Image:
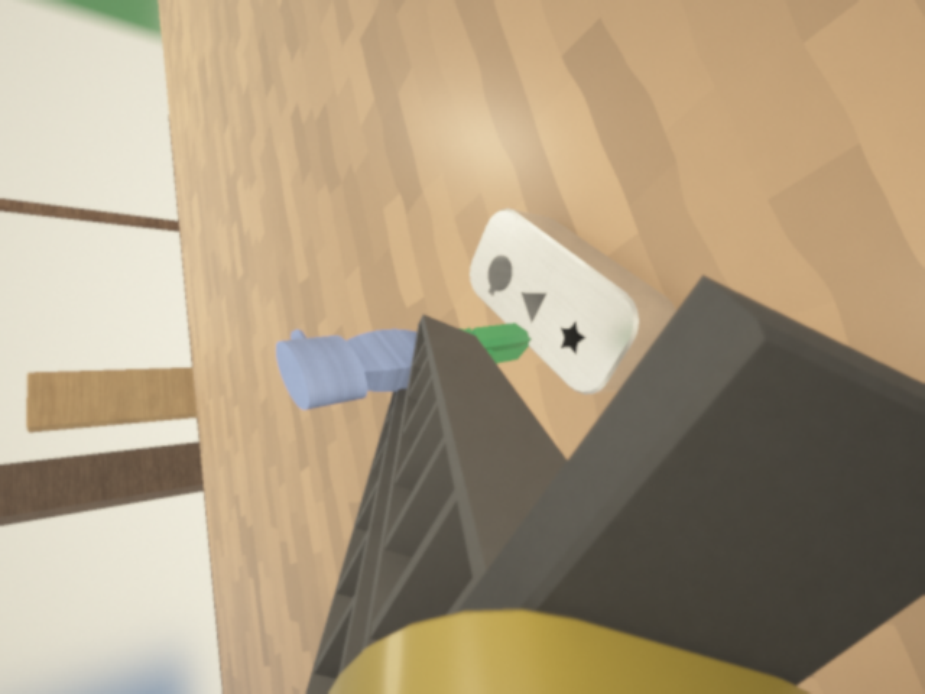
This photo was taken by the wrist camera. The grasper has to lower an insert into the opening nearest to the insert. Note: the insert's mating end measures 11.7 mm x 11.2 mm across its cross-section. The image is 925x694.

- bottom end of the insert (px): x=526, y=339
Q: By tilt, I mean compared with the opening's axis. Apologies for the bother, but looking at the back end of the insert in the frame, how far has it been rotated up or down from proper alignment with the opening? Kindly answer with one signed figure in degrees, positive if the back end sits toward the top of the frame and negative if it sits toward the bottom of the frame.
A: -6°
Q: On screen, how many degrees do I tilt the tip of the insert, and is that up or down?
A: 6°, down
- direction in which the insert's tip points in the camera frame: [0.78, -0.11, 0.62]
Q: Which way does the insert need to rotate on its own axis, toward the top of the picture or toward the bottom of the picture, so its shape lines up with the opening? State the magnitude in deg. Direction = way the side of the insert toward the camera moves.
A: up, 1°
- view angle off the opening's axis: 39°
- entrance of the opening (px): x=571, y=337
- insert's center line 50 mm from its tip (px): x=393, y=359
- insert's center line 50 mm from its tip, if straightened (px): x=391, y=339
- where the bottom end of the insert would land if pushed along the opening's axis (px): x=576, y=339
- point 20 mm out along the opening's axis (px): x=532, y=337
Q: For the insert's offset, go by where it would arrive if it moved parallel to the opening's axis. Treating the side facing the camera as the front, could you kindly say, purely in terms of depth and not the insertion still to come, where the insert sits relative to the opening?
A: In front of it
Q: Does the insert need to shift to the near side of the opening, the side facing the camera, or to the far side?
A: far
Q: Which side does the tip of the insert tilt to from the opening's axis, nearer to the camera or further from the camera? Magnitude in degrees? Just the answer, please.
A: 0°
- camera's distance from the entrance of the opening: 18.3 cm
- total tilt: 6°
